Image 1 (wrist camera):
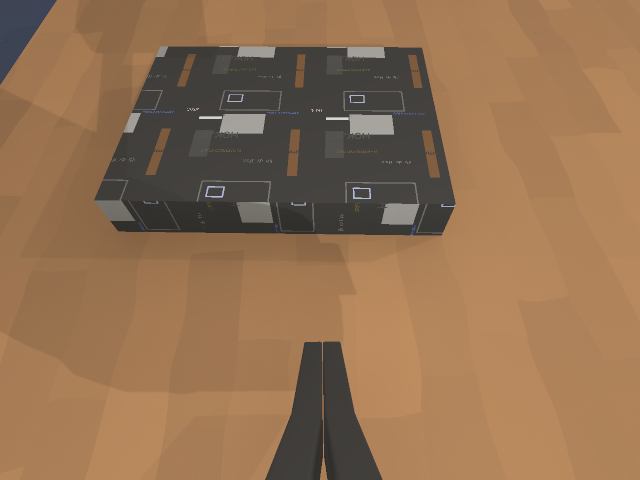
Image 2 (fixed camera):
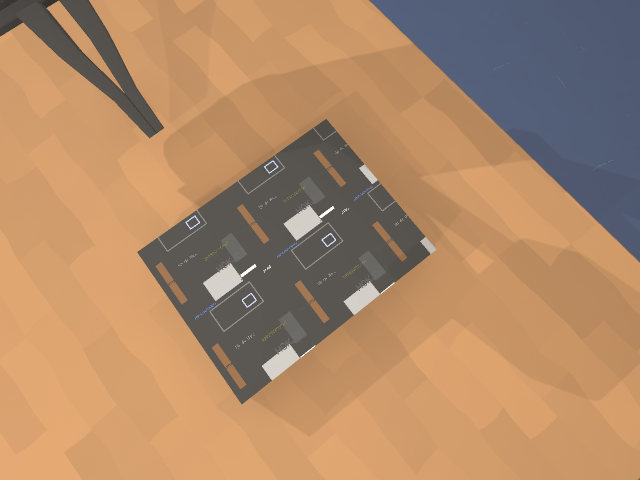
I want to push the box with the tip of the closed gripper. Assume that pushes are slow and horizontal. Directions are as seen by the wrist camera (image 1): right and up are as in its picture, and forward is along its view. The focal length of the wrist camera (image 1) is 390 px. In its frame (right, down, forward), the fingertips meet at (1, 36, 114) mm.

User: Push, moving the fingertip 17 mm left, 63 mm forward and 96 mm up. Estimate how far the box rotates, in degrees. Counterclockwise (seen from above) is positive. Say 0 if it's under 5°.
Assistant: 0

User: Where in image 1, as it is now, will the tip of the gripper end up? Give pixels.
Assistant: (283, 108)

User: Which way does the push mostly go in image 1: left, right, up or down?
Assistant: up
